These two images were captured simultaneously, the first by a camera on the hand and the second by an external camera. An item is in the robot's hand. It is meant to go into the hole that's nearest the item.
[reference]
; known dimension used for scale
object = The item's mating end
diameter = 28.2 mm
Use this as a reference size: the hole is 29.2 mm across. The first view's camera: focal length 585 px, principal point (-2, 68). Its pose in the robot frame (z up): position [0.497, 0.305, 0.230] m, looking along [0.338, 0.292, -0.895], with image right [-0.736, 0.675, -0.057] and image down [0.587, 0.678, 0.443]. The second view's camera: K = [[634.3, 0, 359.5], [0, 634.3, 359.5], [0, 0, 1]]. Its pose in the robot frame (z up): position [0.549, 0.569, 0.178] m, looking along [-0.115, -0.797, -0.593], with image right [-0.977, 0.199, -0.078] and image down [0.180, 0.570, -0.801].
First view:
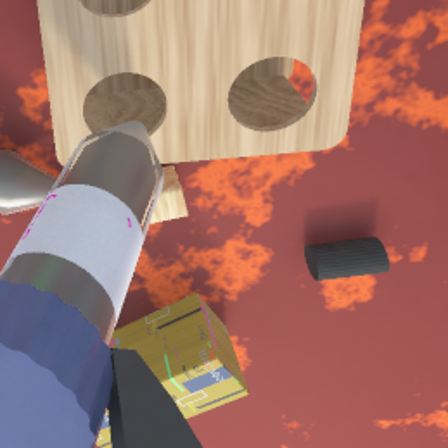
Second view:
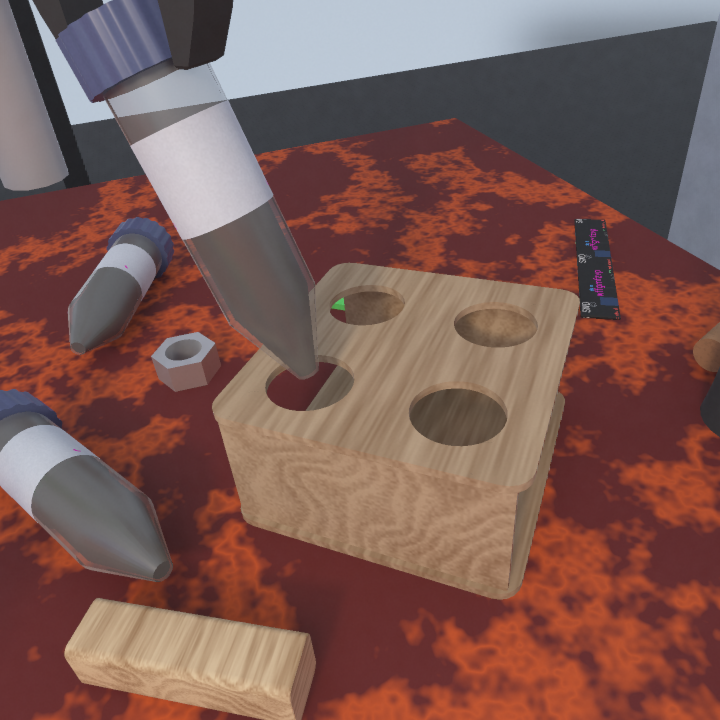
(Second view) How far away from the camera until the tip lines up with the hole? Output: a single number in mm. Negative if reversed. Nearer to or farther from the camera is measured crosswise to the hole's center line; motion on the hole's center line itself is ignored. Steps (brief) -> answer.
The second view: tip at (308, 373), hole at (309, 381)
The first view: tip at (135, 129), hole at (124, 109)
Let g be the gap along the axis, d the offset away from the second view's camera, and s the offset to the right in the second view
s ≈ 0.0 mm
In the second view it looks 2.6 mm out along the axis: 0.79 g + 0.61 d = 2.6
In the first view it looks 7.6 mm out along the axis: 0.52 g - 0.79 d - 0.32 s = 7.6
Solving: g = 7.1 mm, d = -4.9 mm
Final answer: +4.9

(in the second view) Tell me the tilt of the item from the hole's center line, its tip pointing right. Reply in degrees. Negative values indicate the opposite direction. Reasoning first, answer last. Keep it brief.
Tip at (308, 373)
50 mm back along its center line: (233, 227)
If it were straight, that would be at (284, 225)
The difference has a component of 52.9 px left
At about 3.67 px/mm, that's 52.9 / 3.67 = 14.4 mm
Its rear end leans asin(14.4 / 50) = 17° that way, so its tip points right
Final answer: +17

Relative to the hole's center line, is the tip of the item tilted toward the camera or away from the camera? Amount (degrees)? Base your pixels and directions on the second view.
toward, 14°
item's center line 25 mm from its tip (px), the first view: (116, 170)
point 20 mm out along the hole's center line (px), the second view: (301, 330)
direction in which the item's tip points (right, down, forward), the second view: [0.39, 0.83, 0.39]
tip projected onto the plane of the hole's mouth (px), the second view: (311, 390)
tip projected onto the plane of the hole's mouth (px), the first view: (132, 119)

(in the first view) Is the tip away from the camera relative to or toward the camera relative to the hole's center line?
away
